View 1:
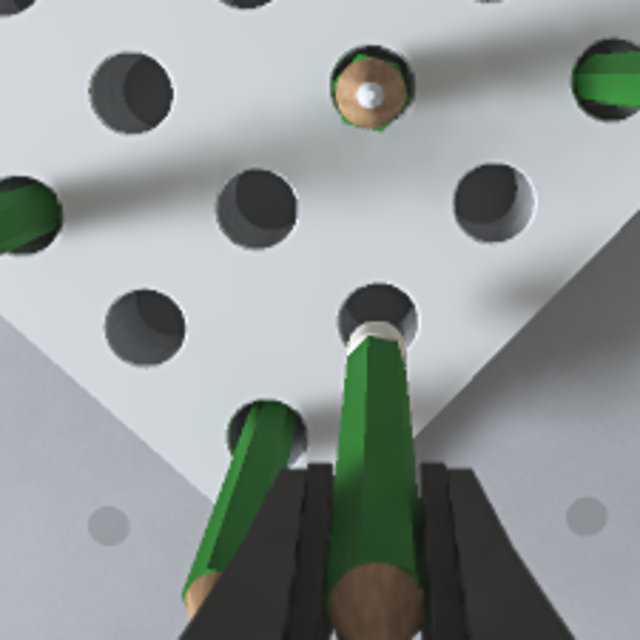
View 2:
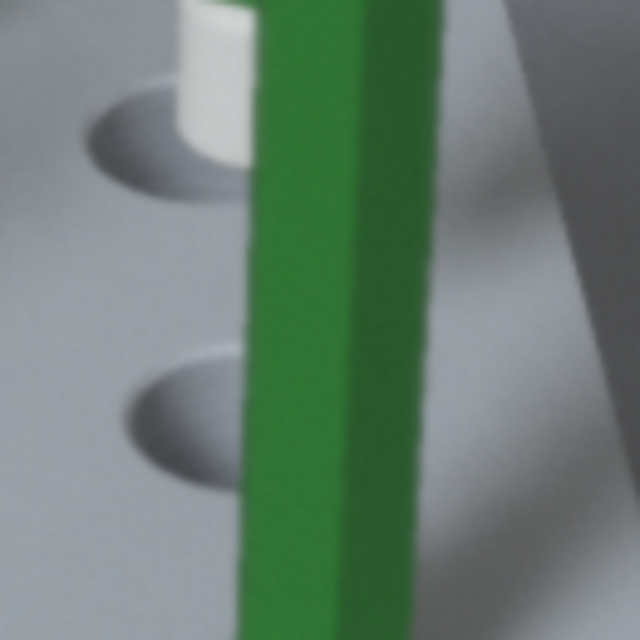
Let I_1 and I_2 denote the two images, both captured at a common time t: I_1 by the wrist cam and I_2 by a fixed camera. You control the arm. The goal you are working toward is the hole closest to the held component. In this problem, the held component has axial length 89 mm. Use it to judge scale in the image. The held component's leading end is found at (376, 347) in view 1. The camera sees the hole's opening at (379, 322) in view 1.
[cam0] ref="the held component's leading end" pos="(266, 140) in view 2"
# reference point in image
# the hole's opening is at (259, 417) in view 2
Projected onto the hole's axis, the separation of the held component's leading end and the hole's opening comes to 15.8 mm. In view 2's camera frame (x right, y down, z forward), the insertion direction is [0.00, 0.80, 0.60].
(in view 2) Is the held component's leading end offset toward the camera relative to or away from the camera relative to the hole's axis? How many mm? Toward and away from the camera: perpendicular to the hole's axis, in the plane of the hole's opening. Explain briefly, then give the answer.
View 2: leading end at (266, 140), hole at (259, 417)
View 1: leading end at (376, 347), hole at (379, 322)
Let g be the gap along the axis, d the offset away from view 2's camera, and s the offset to the right in view 2
s ≈ -0.1 mm
In view 2 it looks 12.9 mm out along the axis: 0.83 g + 0.55 d = 12.9
In view 1 it looks -0.4 mm across the axis (right is positive): 0.77 d + 0.63 s = -0.4
Solving: g = 15.8 mm, d = -0.4 mm
Answer: 0.4 mm toward
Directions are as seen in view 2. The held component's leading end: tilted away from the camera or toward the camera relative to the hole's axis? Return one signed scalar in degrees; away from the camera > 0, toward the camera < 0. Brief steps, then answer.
If it were straight, the held component would be seen about 59° from end-on
It's seen about 59° from end-on
Its tail end leans 59 - 59 = 0°
Answer: 0
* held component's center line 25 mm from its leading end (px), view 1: (376, 397)
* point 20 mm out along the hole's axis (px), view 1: (379, 353)
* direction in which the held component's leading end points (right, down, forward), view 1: [0.00, -0.16, 0.99]
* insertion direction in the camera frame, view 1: [0.00, -0.15, 0.99]
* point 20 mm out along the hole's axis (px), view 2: (271, 57)
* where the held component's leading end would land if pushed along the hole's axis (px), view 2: (257, 421)
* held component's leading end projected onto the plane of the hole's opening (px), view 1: (376, 323)
